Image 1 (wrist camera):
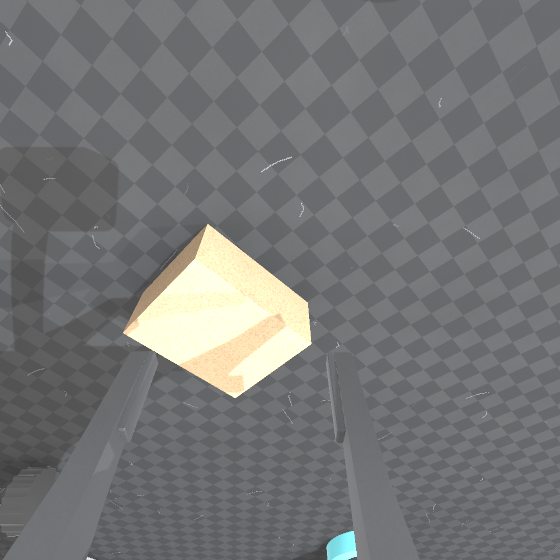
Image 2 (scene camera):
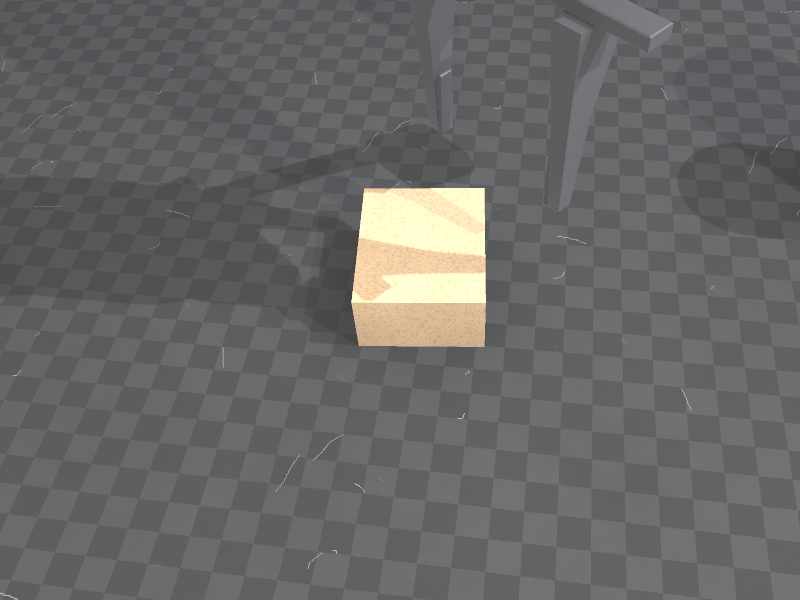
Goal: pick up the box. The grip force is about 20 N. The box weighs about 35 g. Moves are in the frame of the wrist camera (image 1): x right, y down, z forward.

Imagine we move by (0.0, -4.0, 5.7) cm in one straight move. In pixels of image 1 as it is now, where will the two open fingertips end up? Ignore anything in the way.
(194, 256) and (313, 256)

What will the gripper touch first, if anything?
The box
